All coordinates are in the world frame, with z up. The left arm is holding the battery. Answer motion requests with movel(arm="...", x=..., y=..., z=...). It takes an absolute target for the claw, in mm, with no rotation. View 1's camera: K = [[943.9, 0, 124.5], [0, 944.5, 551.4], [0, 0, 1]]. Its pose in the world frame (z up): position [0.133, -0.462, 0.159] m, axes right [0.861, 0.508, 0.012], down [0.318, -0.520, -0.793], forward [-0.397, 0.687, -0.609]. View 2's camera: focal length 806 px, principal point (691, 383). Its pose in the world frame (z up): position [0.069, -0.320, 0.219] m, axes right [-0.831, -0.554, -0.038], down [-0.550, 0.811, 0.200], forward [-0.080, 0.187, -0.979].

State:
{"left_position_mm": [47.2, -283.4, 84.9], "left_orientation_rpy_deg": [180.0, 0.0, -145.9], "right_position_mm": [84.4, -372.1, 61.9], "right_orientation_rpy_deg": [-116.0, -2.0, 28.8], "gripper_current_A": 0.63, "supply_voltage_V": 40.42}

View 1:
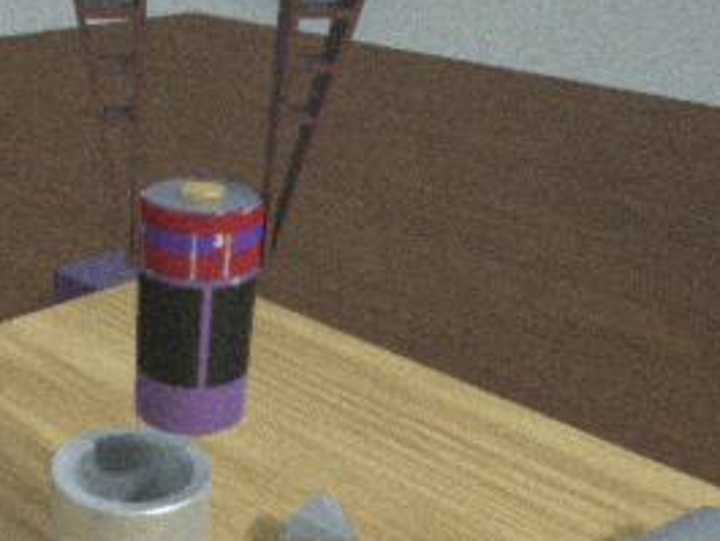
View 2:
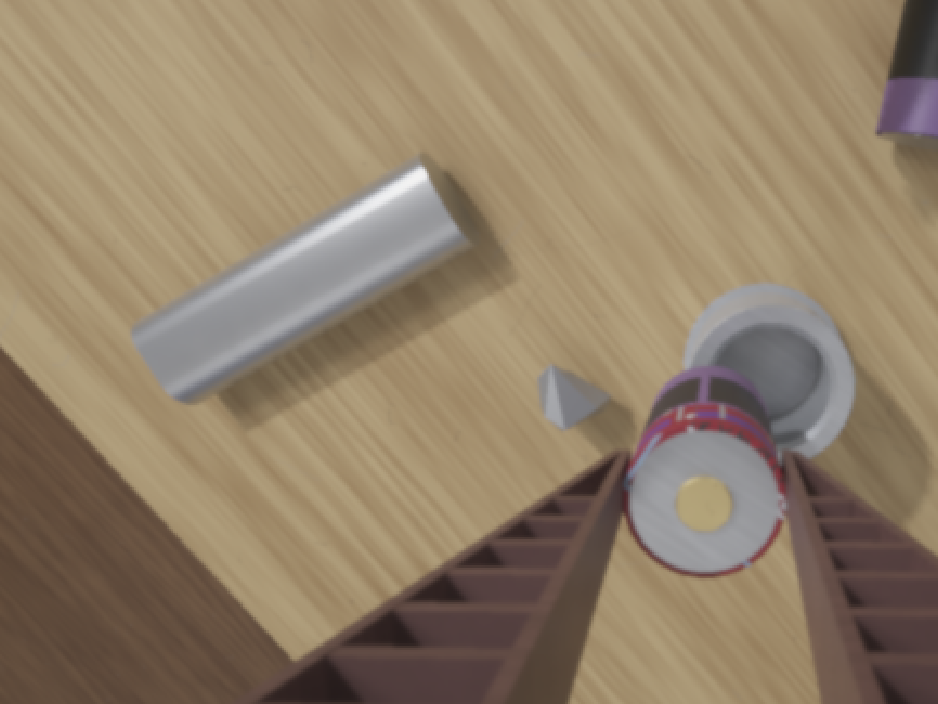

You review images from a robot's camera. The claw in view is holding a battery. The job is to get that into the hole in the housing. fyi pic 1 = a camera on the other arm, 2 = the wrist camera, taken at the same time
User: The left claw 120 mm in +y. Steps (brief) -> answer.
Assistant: Now at [47.2, -283.4, 84.9]
Move by [0.0, 120.0, 0.0]
x: 47.2 + 0.0 = 47.2
y: -283.4 + 120.0 = -163.4
z: 84.9 + 0.0 = 84.9
Answer: movel(arm="left", x=47.2, y=-163.4, z=84.9)

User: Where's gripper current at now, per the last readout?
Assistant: 0.63 A

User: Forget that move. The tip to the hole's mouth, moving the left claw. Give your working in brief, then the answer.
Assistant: Now at [47.2, -283.4, 84.9]
Move by [-8.7, -12.2, -12.4]
x: 47.2 - 8.7 = 38.5
y: -283.4 - 12.2 = -295.6
z: 84.9 - 12.4 = 72.5
Answer: movel(arm="left", x=38.5, y=-295.6, z=72.5)
